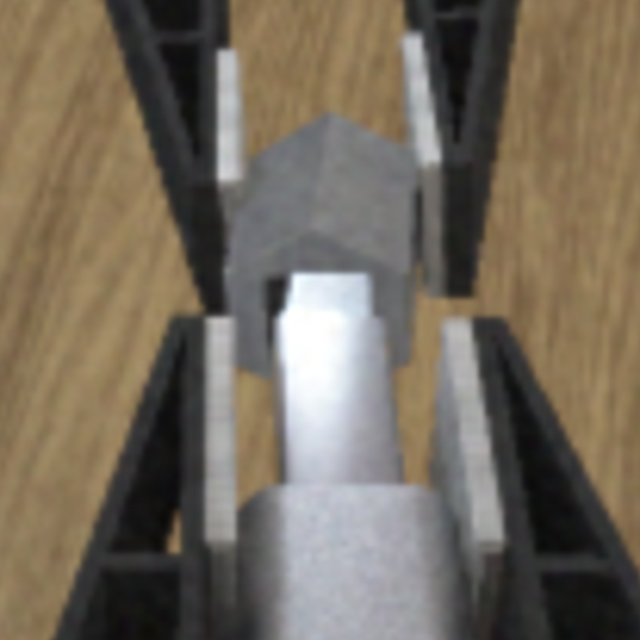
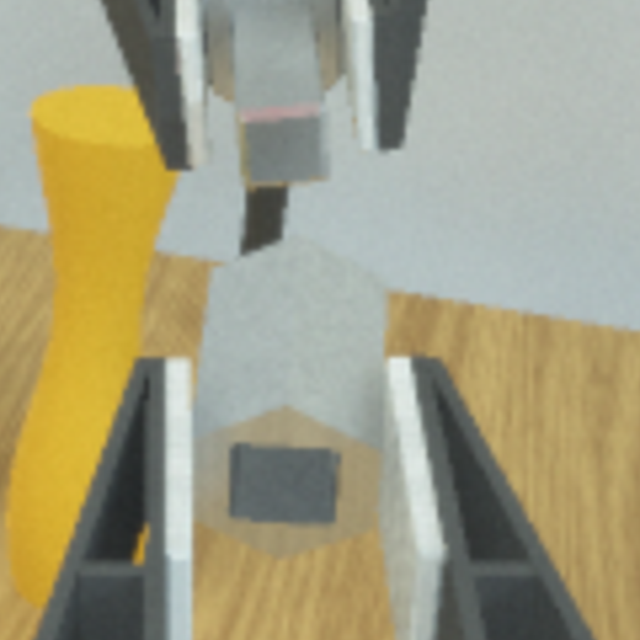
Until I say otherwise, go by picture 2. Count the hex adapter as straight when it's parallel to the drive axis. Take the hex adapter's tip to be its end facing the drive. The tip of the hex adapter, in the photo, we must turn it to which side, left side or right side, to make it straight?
left
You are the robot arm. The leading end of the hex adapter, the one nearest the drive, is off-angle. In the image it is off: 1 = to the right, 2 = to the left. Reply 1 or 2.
1
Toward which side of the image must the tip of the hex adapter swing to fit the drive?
Left
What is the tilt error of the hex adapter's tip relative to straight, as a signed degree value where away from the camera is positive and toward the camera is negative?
-4.6°
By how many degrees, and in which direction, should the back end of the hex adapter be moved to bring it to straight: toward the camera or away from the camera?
4.6°, toward the camera
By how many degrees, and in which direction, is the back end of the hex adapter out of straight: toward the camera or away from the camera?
4.6°, away from the camera
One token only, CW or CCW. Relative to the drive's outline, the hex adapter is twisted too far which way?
CW
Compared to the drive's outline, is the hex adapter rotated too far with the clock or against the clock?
with
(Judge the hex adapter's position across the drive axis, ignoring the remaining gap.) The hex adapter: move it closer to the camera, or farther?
Closer
